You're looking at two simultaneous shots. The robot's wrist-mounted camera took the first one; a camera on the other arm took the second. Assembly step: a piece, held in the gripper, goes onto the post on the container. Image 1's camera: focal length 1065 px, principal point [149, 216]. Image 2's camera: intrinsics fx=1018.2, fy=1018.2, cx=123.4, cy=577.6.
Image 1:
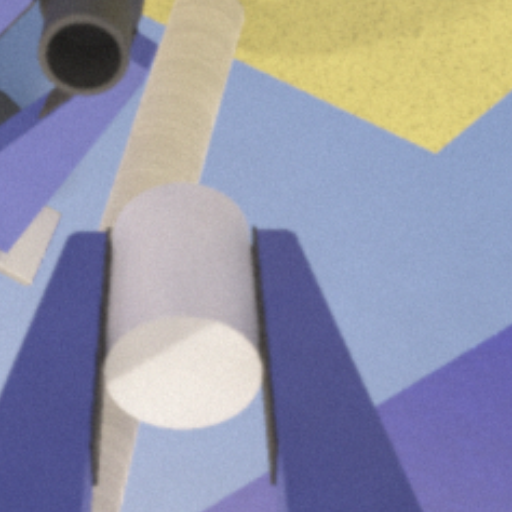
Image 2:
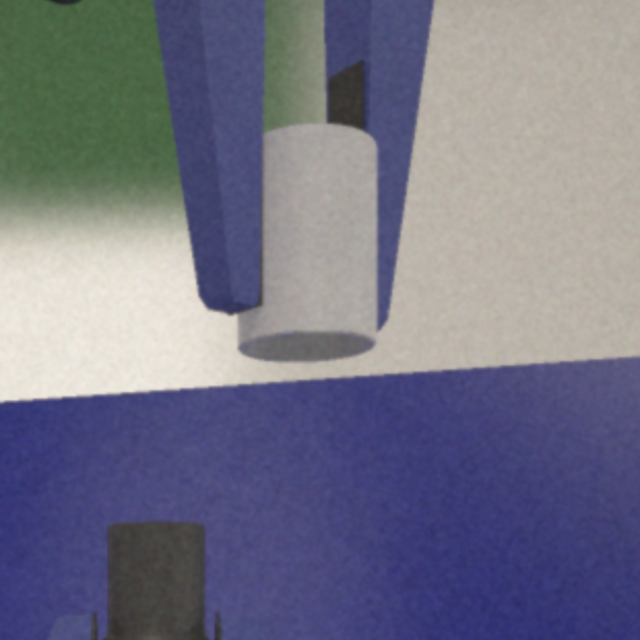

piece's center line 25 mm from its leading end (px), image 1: [182, 365]
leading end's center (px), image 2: [306, 348]
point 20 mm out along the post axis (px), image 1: [73, 129]
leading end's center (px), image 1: [181, 236]
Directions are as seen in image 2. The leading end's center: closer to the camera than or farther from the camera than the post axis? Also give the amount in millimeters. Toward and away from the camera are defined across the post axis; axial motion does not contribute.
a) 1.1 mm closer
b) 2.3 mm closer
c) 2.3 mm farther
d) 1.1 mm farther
b
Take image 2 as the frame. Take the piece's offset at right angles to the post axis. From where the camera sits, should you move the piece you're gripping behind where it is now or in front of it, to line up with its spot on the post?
Behind
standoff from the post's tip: 23.8 mm
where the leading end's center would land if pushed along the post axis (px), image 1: [180, 142]
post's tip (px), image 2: [156, 524]
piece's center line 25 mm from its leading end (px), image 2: [306, 165]
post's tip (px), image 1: [83, 56]
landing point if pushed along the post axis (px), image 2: [306, 522]
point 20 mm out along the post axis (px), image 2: [156, 382]
